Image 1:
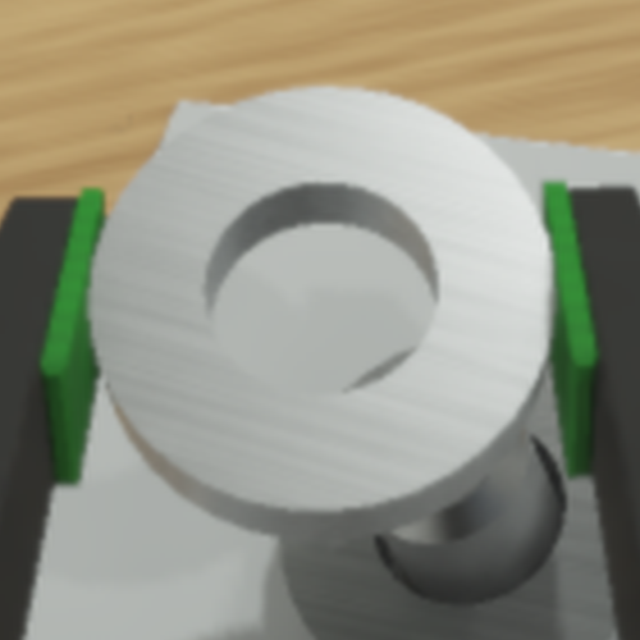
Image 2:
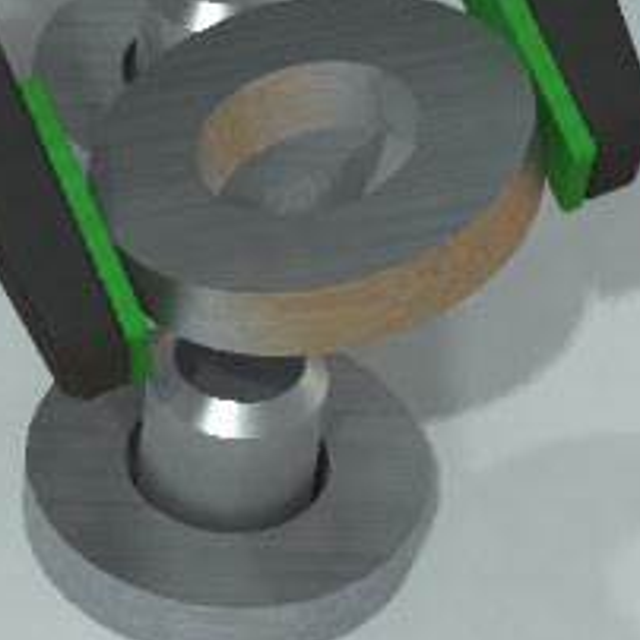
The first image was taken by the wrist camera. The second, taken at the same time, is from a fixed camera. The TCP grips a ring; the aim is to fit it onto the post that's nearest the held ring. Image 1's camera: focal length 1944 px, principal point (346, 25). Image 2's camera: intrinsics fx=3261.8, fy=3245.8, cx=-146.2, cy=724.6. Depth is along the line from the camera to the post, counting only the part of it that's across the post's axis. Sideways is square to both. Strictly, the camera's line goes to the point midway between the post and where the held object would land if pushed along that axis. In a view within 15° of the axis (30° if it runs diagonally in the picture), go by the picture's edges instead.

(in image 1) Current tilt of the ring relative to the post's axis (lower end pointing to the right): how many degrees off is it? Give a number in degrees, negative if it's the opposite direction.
-11.1
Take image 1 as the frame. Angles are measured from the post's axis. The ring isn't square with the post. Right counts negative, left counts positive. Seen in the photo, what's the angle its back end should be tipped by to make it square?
11.1°
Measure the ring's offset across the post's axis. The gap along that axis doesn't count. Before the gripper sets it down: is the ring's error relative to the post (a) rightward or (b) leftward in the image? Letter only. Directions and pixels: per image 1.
b
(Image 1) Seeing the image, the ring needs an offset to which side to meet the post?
The right
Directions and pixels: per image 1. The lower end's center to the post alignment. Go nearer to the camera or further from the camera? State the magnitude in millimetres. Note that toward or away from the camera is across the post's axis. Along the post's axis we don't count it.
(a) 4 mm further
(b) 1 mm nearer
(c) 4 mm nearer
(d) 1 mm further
c
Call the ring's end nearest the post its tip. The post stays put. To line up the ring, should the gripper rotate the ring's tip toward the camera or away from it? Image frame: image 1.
Rotate the tip 10.9° toward the camera.
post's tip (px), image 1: (434, 447)
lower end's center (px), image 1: (324, 324)
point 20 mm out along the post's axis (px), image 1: (369, 329)
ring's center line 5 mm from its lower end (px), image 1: (322, 295)
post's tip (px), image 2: (240, 356)
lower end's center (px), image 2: (321, 202)
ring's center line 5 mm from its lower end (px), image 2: (311, 153)
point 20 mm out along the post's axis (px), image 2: (263, 169)
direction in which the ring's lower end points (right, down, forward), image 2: [0.27, 0.62, 0.73]
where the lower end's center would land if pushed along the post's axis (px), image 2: (297, 366)
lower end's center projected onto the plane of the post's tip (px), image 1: (384, 427)
